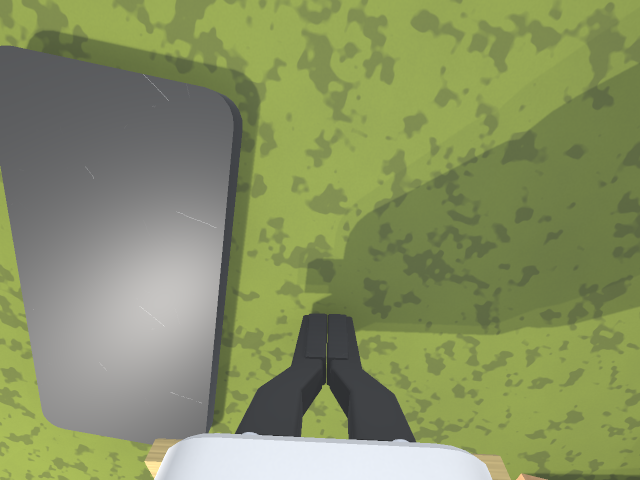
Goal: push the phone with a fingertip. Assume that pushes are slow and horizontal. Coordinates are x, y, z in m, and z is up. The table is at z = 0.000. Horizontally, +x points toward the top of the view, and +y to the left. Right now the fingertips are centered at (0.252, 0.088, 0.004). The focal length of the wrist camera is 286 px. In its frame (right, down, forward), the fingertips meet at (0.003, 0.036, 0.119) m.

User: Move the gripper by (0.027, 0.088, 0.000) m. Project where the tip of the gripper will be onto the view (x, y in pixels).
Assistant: (105, 264)

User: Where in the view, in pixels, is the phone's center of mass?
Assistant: (127, 291)

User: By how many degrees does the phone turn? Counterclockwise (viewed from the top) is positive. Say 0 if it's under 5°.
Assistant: 18
